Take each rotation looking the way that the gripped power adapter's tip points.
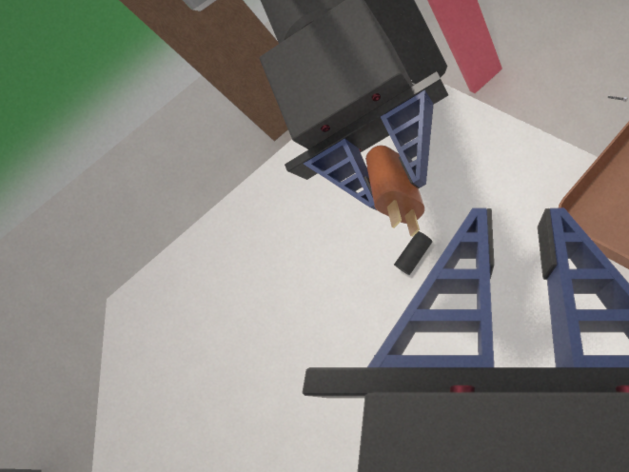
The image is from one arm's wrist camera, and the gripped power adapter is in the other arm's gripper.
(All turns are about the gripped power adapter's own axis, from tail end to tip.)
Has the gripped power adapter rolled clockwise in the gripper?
Yes

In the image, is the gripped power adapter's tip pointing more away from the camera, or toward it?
Toward
